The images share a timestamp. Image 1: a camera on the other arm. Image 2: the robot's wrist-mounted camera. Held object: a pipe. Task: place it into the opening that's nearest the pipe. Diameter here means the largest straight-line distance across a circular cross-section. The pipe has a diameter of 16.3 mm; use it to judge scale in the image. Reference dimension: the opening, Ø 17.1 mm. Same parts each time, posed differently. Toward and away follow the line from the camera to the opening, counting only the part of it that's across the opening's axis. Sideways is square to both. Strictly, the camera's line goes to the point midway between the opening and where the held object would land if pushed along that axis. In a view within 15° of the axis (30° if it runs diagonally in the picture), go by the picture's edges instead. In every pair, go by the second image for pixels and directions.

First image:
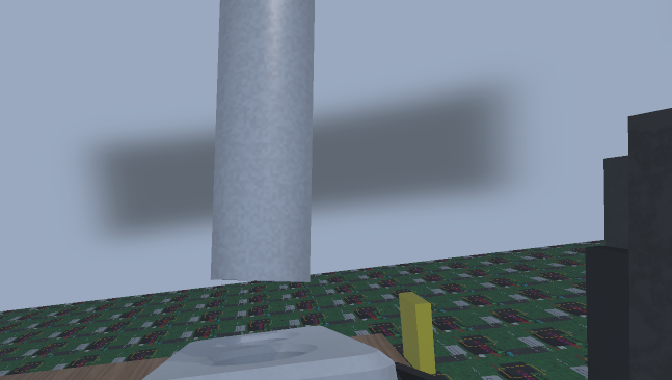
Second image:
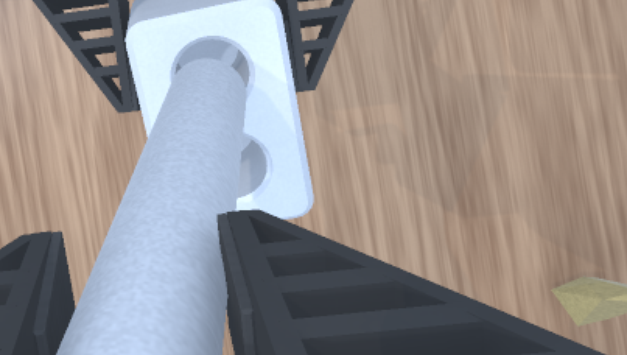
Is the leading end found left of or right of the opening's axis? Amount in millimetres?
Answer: left, 2 mm
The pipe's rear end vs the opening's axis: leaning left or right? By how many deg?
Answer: left, 9°
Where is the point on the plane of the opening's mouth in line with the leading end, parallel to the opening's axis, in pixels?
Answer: (204, 76)

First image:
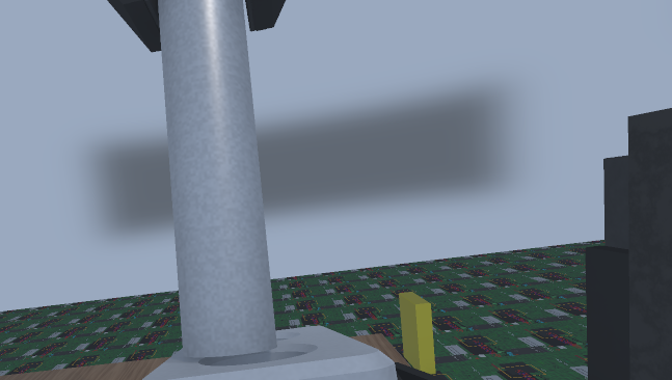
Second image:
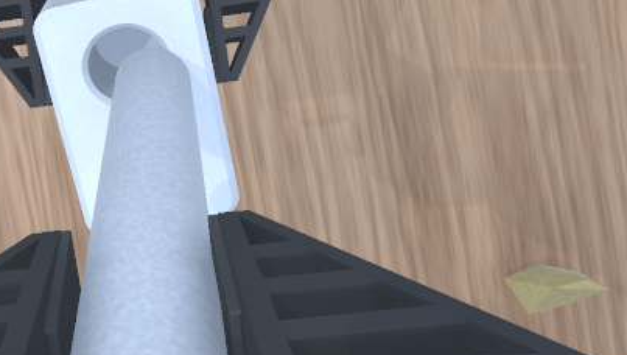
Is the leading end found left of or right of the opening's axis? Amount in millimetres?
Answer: right, 5 mm
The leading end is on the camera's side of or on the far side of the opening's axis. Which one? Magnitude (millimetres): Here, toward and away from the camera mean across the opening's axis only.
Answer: far side, 4 mm
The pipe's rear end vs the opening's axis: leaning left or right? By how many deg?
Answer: left, 2°
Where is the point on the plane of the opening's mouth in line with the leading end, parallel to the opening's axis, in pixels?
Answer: (152, 82)

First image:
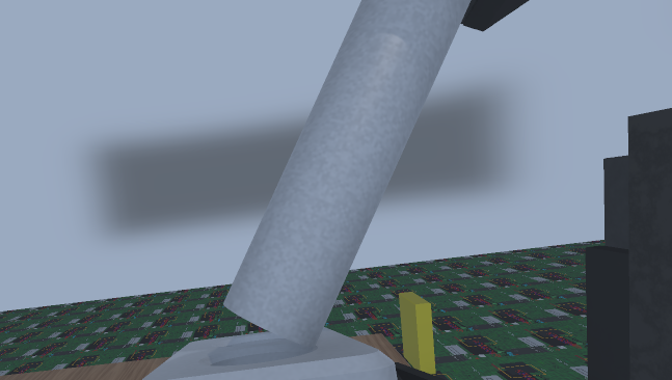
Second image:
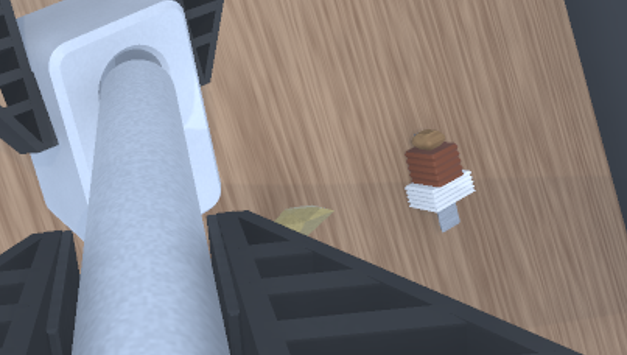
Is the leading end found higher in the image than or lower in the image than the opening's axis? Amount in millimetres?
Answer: lower, 1 mm
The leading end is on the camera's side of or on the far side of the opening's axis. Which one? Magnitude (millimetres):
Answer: camera's side, 2 mm
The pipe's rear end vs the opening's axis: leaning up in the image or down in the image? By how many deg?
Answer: down, 18°
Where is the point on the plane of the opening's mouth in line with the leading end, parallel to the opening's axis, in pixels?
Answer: (127, 90)

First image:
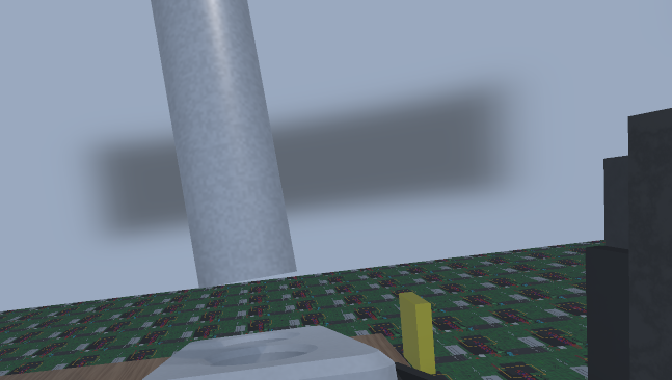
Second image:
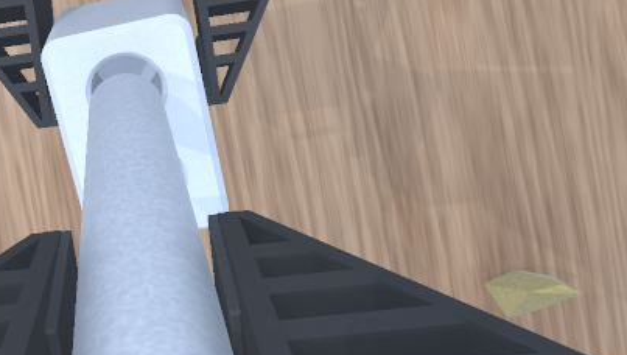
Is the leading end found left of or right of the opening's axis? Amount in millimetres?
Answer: 0 mm
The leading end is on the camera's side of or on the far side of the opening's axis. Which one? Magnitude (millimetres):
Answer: 0 mm
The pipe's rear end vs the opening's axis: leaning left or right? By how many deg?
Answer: right, 2°
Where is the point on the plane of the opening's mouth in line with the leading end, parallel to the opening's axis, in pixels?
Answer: (126, 90)
